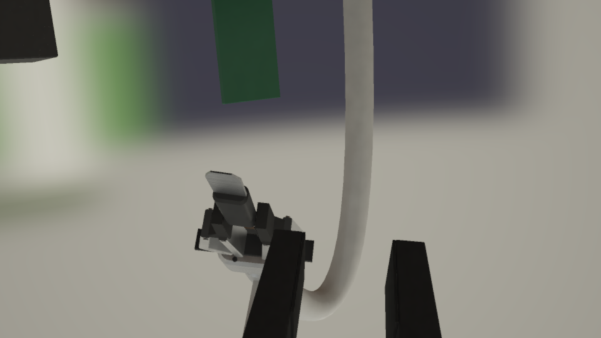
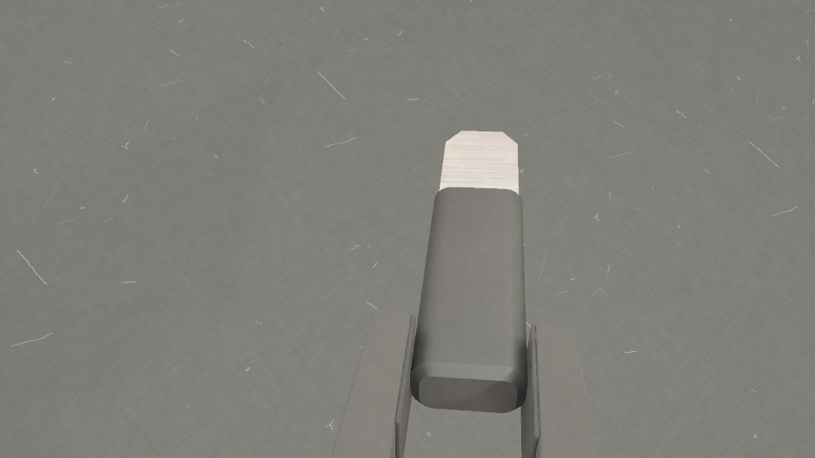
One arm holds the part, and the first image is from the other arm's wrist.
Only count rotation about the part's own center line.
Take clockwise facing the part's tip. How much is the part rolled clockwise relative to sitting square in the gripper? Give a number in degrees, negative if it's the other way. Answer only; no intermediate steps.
2

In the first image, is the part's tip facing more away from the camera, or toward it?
toward

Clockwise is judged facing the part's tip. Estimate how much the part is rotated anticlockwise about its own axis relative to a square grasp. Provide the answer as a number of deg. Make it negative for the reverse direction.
-2

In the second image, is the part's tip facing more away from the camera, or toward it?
away
